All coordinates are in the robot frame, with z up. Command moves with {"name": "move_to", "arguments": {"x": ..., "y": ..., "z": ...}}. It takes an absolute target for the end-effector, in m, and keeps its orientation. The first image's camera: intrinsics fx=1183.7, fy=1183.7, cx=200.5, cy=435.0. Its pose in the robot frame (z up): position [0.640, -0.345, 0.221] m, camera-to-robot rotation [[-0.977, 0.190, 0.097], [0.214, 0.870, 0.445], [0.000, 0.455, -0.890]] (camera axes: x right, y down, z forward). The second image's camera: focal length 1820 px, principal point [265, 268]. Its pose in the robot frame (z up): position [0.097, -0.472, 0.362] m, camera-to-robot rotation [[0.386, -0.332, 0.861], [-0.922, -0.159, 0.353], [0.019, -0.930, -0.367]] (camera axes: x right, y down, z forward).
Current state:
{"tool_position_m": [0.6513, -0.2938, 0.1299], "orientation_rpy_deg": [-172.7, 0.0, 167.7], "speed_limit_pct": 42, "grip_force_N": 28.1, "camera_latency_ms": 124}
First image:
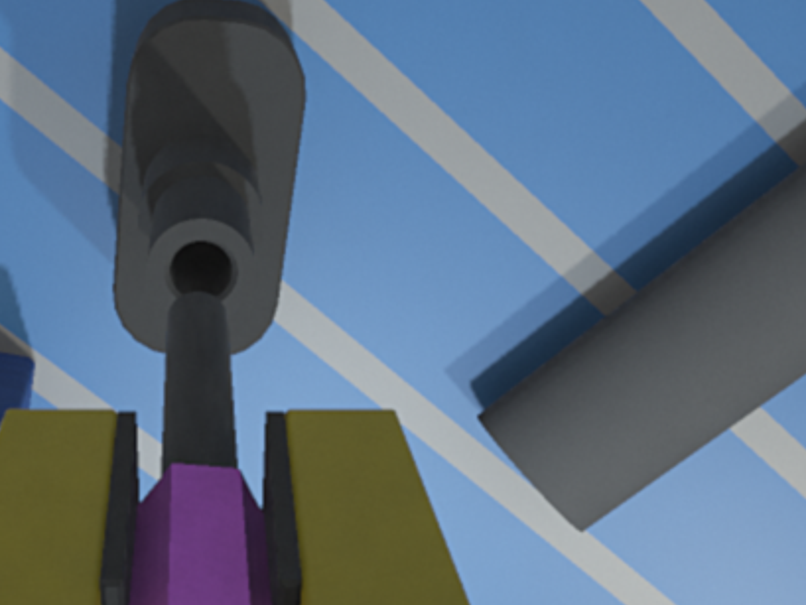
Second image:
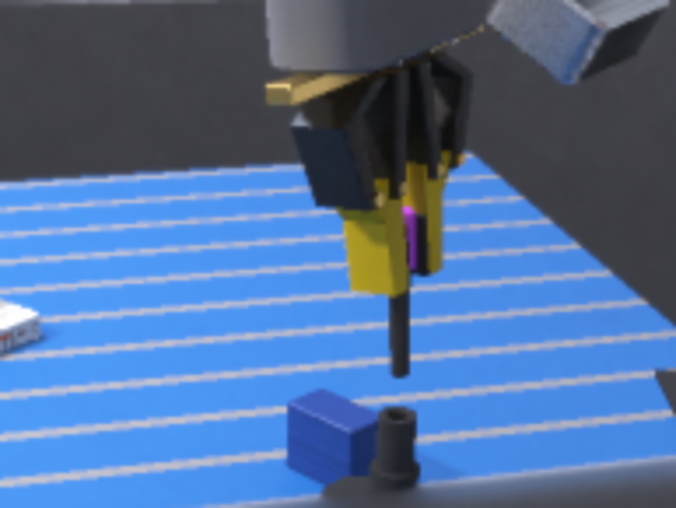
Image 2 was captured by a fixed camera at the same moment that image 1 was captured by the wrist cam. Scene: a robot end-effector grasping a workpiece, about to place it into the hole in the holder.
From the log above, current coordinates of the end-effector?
[0.6513, -0.2938, 0.1299]
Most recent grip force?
28.1 N
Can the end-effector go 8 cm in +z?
{"name": "move_to", "arguments": {"x": 0.6513, "y": -0.2938, "z": 0.2099}}
